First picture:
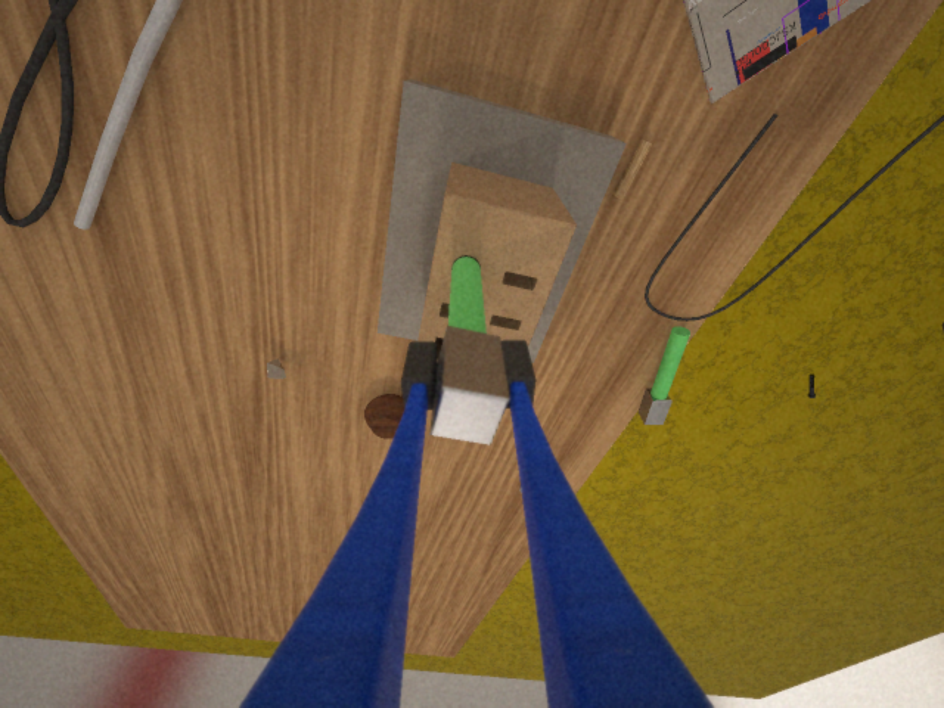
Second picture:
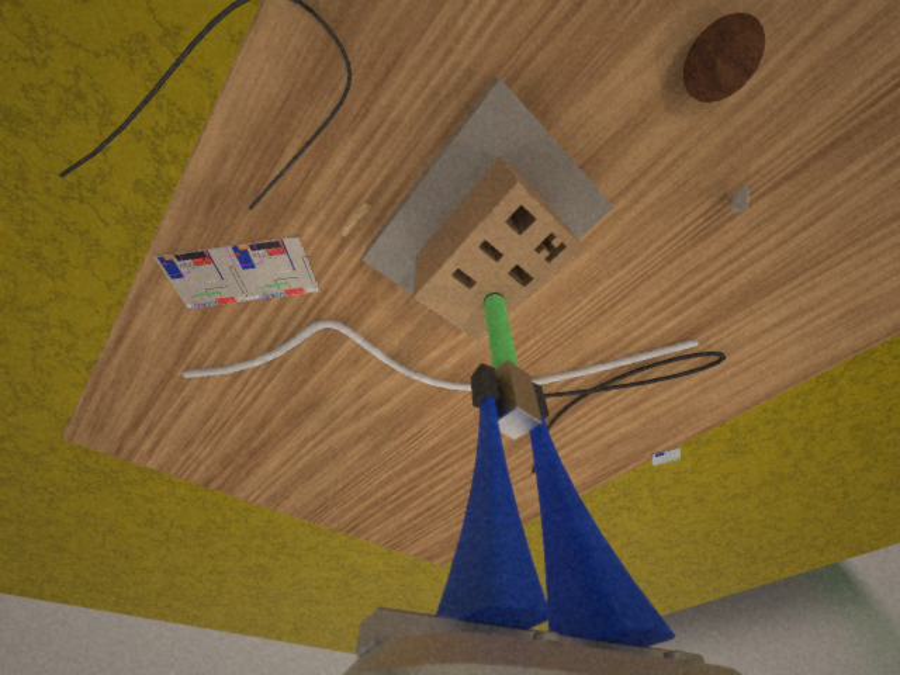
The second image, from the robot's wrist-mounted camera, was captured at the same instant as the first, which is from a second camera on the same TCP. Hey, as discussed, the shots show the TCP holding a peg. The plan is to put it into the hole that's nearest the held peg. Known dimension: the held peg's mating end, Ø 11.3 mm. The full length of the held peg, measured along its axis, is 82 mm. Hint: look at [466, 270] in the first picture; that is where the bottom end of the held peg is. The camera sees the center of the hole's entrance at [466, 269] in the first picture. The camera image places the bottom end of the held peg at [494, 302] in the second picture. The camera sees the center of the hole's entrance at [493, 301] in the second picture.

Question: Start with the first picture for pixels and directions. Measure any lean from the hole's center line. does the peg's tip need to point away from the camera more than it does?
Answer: no
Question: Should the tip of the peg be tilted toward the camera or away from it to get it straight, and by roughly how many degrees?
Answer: Toward the camera, 2.5°
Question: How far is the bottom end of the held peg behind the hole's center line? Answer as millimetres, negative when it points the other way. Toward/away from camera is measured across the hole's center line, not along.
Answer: 0.0
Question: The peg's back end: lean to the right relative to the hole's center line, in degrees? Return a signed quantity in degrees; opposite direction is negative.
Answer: 1.1
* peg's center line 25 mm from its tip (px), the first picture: [466, 299]
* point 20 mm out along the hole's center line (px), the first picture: [465, 293]
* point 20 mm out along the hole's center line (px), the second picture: [499, 322]
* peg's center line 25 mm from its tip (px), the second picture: [499, 330]
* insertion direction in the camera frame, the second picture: [-0.04, -0.61, 0.79]
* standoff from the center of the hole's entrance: 1.3 mm
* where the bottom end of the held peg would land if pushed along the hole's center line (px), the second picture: [493, 301]
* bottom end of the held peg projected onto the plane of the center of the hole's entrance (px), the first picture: [466, 269]
